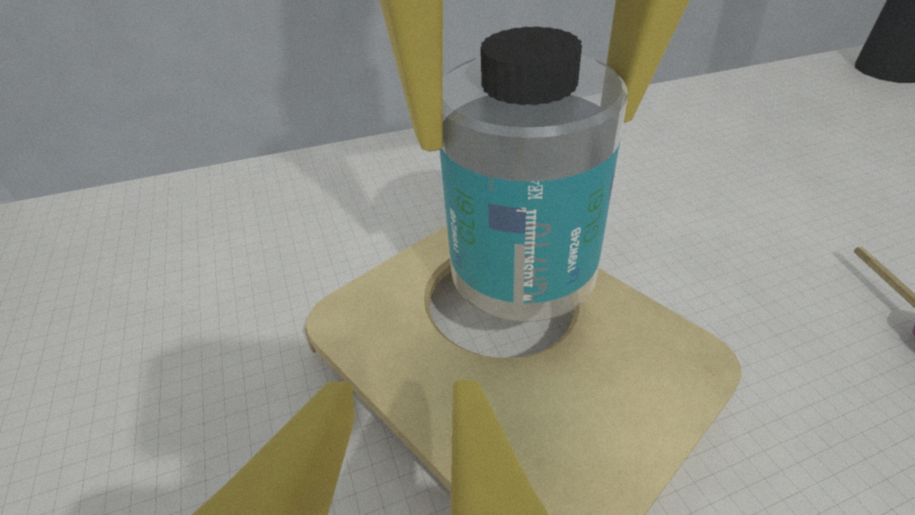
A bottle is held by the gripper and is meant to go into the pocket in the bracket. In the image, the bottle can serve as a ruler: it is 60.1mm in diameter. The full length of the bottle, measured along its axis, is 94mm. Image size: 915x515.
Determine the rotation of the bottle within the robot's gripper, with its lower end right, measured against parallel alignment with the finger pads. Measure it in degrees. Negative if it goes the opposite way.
4

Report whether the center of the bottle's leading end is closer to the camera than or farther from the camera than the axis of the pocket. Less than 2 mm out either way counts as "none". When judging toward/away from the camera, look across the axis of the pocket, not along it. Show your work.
Lower end at (523, 269), pocket at (501, 296)
Gap along the axis ≈ 14.2 mm
Pushed straight in, it lands at (520, 293)
Its miss has a component of 4.6 px farther from the camera
Scale that way ≈ 1.64 px/mm
Offset = 4.6 / 1.64 = 2.8 mm
Final answer: farther

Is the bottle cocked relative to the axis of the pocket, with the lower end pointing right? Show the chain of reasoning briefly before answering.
Lower end at (523, 269)
50 mm back along its center line: (526, 168)
If it were straight, that would be at (535, 167)
The difference has a component of 8.4 px left
At about 2.84 px/mm, that's 8.4 / 2.84 = 3.0 mm
Its back end leans asin(3.0 / 50) = 3° that way, so its lower end points right
Final answer: yes

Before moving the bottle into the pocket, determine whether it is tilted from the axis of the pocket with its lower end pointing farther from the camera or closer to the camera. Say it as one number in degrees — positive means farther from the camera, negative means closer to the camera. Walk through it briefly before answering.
Lower end at (523, 269)
50 mm back along its center line: (526, 168)
If it were straight, that would be at (535, 167)
The difference has a component of 2.0 px closer to the camera
At about 1.5 px/mm, that's 2.0 / 1.5 = 1.3 mm
Its back end leans asin(1.3 / 50) = 1° that way, so its lower end points farther from the camera
Final answer: 1
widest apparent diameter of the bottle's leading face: 134 px
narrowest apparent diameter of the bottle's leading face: 93 px
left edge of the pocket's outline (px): (429, 288)
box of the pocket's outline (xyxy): [428, 249, 574, 354]
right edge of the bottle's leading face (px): (591, 273)
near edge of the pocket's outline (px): (494, 353)
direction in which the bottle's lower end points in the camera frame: [0.06, 0.73, 0.68]
